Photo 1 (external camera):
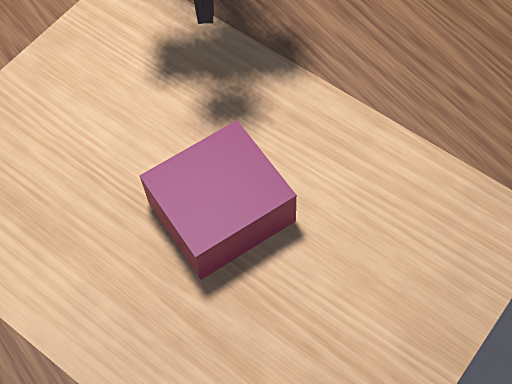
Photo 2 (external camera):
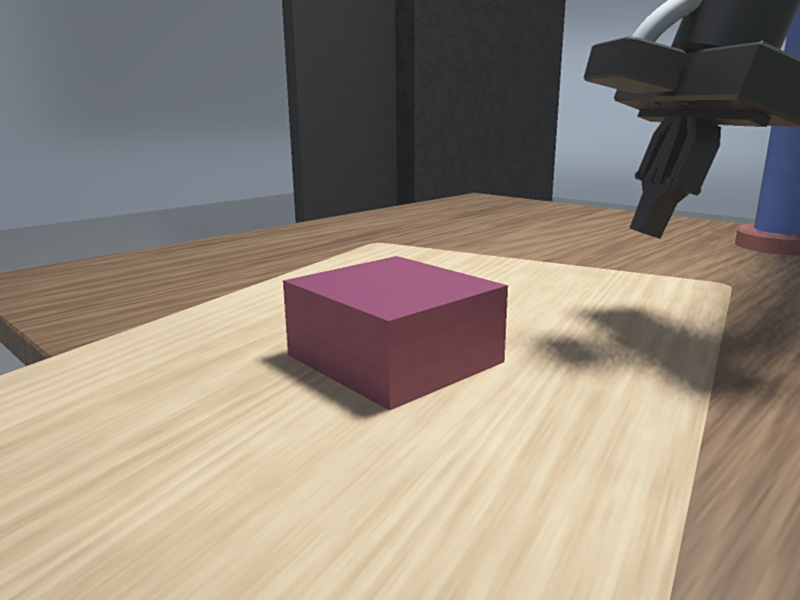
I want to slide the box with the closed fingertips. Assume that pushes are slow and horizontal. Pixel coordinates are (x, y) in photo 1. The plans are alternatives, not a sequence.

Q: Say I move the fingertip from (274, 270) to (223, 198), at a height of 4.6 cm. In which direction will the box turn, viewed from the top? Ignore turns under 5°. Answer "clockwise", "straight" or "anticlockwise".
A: straight

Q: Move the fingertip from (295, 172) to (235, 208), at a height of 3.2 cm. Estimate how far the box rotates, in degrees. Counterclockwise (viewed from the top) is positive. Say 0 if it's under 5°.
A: -20

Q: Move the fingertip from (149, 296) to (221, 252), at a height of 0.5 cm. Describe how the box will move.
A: It slides, and turns counterclockwise by about 30° (seen from above).
